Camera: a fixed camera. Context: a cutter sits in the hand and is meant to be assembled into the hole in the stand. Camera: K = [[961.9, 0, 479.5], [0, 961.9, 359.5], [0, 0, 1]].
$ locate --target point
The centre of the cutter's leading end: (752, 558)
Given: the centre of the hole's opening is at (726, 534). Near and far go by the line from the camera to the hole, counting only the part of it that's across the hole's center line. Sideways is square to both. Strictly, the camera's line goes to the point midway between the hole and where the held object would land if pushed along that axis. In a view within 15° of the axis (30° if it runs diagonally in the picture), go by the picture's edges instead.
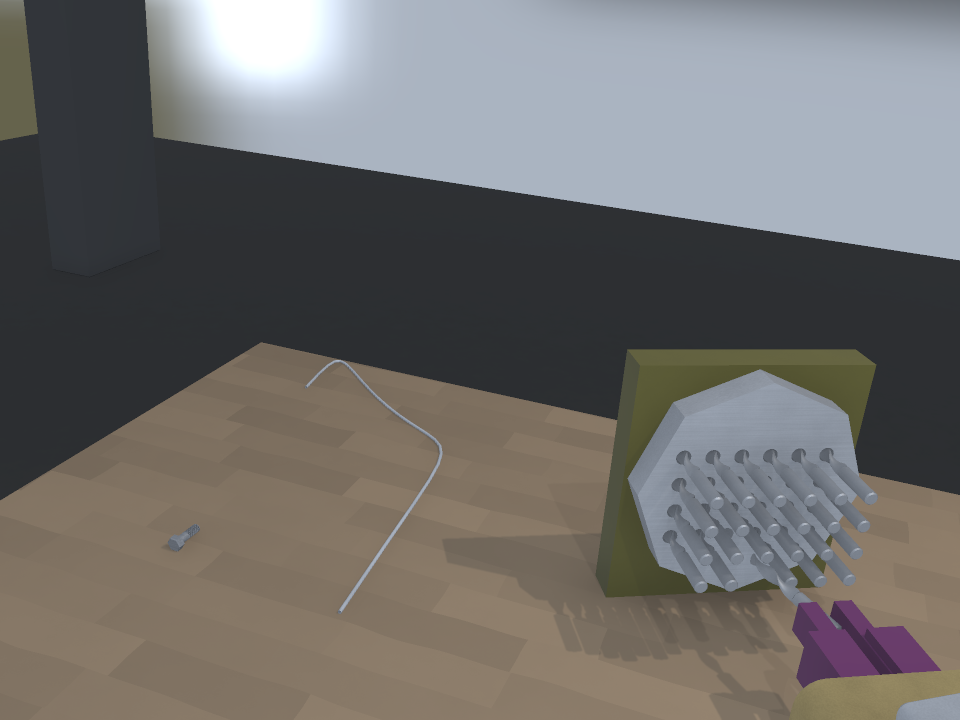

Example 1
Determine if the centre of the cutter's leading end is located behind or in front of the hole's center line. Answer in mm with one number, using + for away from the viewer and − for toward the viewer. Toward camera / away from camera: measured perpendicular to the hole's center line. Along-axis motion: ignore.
-0.6

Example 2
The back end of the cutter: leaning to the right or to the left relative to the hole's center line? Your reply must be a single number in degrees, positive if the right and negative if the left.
11

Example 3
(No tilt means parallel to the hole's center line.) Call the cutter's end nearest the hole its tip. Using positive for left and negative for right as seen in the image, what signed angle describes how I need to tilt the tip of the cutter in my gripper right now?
-11°

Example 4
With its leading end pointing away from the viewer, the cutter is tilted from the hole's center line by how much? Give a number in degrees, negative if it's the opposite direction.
-11

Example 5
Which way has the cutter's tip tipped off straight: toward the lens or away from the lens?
Toward the lens, by 11°.
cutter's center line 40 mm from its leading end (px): (799, 599)
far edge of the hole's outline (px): (729, 539)

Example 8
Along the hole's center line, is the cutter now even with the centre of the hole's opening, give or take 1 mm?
no
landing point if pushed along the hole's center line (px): (731, 529)
